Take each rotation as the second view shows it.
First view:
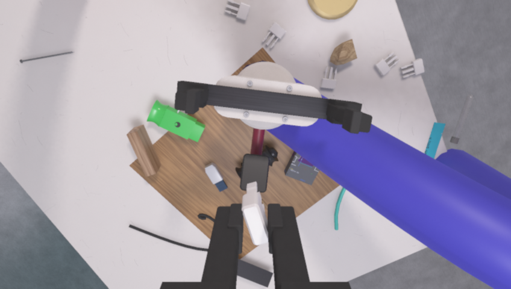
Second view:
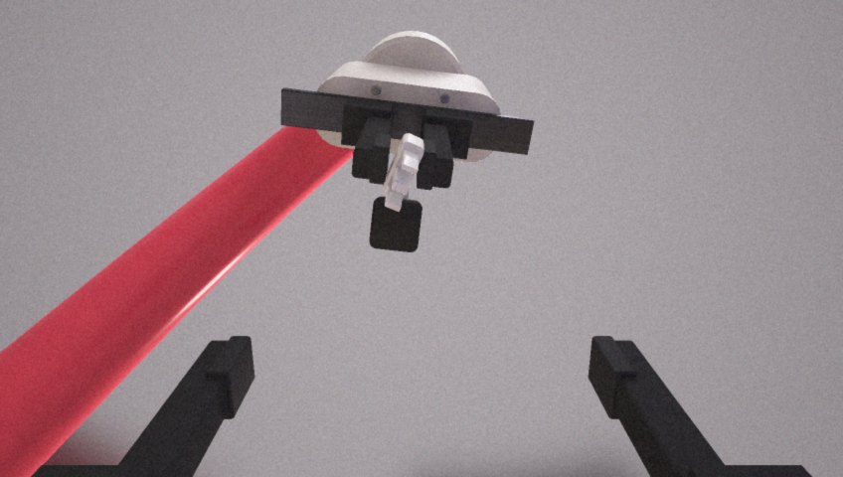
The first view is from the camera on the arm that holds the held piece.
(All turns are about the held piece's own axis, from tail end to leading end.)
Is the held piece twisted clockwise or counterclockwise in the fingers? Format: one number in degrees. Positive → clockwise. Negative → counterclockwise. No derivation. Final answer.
17
